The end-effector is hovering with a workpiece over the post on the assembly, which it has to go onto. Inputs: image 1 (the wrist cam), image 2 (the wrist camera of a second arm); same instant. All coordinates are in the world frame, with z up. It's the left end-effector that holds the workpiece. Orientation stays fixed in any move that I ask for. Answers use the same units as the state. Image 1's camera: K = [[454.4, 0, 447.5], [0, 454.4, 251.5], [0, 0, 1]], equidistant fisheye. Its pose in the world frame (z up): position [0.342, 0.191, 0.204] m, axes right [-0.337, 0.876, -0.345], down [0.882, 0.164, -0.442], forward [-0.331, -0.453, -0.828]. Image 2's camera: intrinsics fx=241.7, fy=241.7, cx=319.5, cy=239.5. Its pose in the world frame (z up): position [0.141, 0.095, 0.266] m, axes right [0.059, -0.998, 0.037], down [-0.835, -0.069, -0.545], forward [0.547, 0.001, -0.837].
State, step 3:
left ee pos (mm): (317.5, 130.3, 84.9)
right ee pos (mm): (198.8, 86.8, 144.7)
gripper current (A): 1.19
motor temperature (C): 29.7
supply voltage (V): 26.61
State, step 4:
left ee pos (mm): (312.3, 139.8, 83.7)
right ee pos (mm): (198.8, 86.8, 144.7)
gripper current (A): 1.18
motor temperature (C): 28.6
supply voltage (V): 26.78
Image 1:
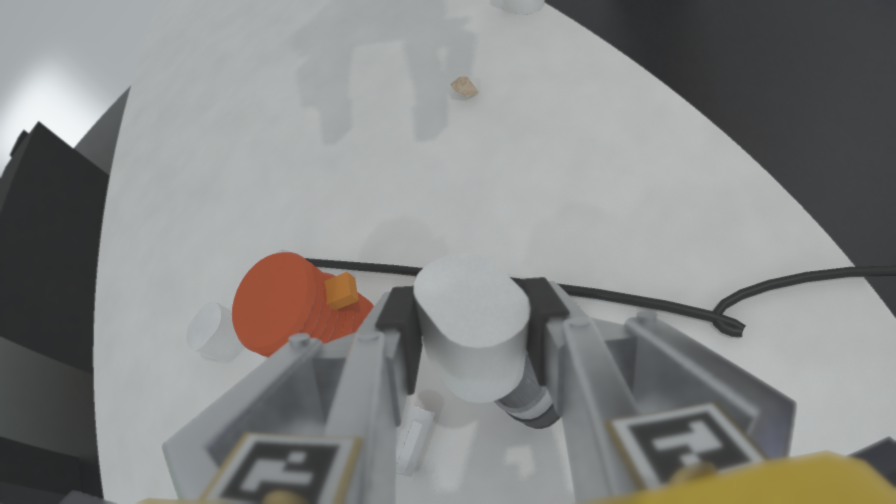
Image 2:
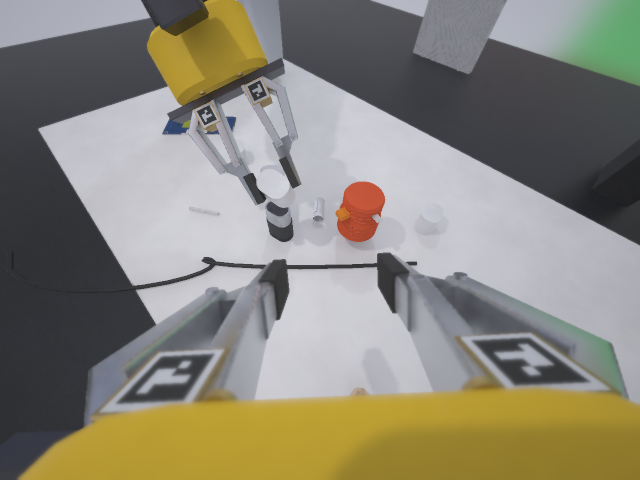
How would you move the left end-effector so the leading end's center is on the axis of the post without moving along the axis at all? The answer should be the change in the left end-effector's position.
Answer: (-1.0, 6.1, 0.0)

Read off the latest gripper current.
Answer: 1.18 A
